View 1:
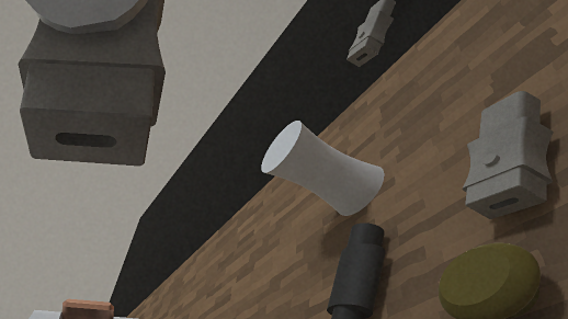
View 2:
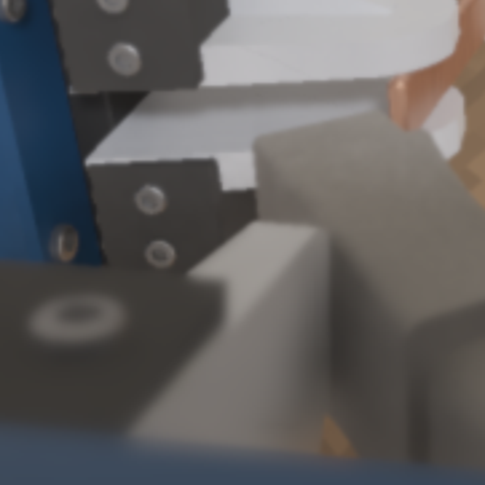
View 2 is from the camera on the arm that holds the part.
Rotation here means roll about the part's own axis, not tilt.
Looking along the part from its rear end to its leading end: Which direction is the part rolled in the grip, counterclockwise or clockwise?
counterclockwise
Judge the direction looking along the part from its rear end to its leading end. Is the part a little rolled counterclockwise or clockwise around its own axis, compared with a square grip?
counterclockwise
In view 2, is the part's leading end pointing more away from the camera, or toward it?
away
